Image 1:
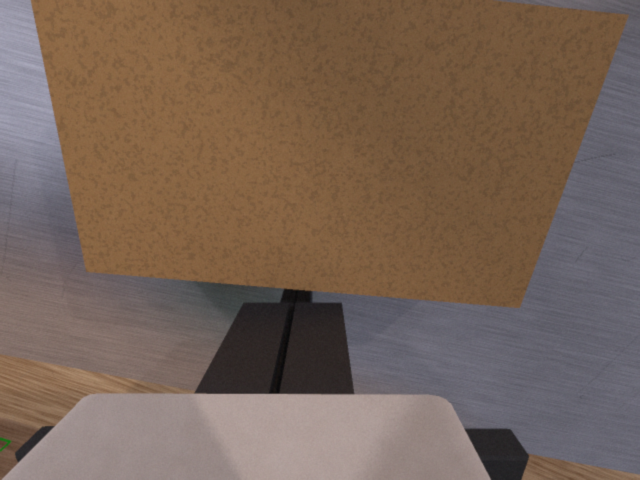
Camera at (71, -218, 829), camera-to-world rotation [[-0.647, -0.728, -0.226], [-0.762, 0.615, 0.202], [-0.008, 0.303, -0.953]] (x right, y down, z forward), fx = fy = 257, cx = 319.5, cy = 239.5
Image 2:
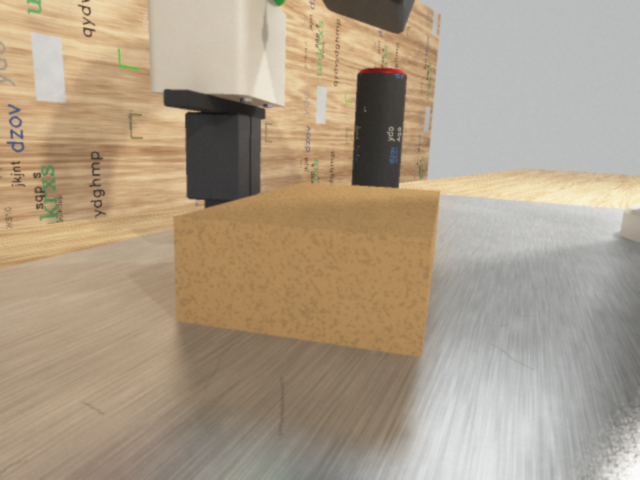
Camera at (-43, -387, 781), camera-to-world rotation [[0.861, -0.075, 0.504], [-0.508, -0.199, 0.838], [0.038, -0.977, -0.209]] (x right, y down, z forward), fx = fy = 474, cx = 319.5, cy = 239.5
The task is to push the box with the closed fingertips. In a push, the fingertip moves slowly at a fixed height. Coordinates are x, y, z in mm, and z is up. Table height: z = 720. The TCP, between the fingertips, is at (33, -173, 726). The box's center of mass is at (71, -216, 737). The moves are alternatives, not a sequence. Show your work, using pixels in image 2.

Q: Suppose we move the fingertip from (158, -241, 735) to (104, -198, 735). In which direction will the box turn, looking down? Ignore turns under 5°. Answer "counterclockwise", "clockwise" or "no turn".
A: Center of mass: (341, 239)
Path: (518, 240) to (377, 231)
Looking along the push, its line passes 35 mm right of the center of mass.
Pushing on the right turns it counterclockwise.
Answer: counterclockwise

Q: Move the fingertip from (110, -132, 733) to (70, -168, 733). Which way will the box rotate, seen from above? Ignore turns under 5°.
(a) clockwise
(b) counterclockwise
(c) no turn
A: Center of mass: (341, 239)
Path: (320, 215) to (289, 229)
Looking along the push, its line passes 36 mm right of the center of mass.
Pushing on the right turns it counterclockwise.
Answer: b

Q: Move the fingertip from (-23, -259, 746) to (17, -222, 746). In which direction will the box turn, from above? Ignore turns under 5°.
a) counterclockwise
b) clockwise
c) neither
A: Center of mass: (341, 239)
Path: (133, 268) to (230, 232)
Looking along the push, its line passes 32 mm left of the center of mass.
Pushing on the left turns it clockwise.
Answer: b

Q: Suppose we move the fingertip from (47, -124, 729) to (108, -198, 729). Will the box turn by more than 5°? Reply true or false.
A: Center of mass: (341, 239)
Path: (219, 226) to (381, 243)
Looking along the push, its line passes 40 mm left of the center of mass.
Pushing on the left turns it clockwise.
Answer: true
